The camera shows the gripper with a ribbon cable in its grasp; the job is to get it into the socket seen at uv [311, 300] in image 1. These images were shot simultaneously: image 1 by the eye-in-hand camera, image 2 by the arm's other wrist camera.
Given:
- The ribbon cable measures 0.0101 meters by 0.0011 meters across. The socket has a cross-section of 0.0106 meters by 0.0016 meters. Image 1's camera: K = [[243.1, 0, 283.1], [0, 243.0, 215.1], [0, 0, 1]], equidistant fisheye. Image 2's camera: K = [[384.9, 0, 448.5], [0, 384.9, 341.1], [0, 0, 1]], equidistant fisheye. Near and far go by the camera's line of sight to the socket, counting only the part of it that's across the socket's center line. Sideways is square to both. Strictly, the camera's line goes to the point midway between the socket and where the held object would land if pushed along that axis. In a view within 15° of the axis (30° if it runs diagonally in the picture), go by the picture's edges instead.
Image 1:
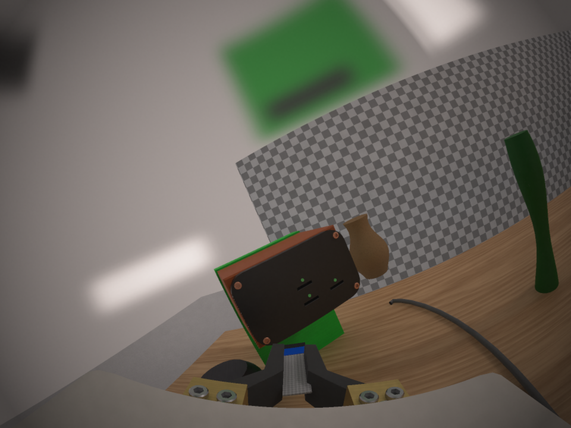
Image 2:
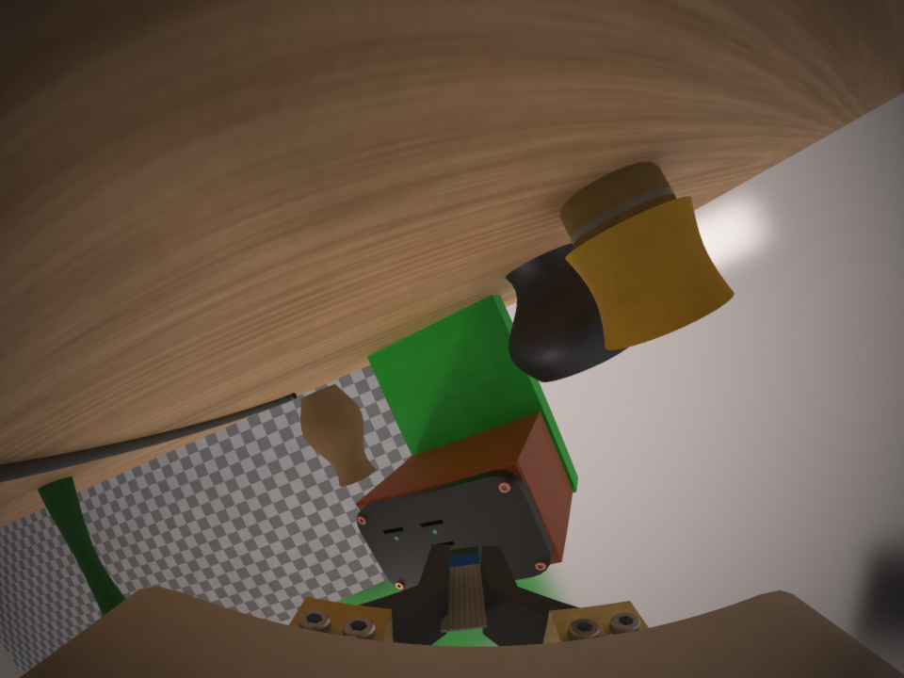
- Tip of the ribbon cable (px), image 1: (294, 344)
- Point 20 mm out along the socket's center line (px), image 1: (327, 306)
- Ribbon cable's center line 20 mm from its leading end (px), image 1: (295, 367)
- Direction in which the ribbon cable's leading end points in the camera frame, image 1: [0.02, 0.02, 1.00]
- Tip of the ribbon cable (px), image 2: (461, 549)
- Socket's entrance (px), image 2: (431, 523)
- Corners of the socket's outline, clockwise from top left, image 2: (419, 524), (441, 519), (443, 523), (421, 527)
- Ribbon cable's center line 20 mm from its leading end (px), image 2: (462, 586)
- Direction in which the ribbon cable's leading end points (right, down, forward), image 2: [0.02, 0.02, 1.00]
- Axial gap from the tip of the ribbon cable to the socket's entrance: 30.8 mm
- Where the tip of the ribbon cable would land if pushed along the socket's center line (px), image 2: (488, 502)
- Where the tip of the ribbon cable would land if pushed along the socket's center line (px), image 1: (276, 327)
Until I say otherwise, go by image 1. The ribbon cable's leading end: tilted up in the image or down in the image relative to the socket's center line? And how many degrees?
Up, 8 degrees
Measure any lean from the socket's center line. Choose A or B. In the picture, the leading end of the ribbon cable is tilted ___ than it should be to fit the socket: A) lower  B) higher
B
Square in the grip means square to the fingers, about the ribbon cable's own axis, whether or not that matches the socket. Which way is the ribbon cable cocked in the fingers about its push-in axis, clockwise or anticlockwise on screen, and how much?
anticlockwise, 11°
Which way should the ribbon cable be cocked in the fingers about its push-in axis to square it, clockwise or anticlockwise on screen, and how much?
clockwise, 11°
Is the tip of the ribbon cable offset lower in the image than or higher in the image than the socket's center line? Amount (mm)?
Lower, 15.1 mm
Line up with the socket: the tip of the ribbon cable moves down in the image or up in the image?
Up
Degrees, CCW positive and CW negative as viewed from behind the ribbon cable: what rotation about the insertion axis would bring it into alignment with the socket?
16°
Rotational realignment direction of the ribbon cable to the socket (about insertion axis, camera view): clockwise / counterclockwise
counterclockwise
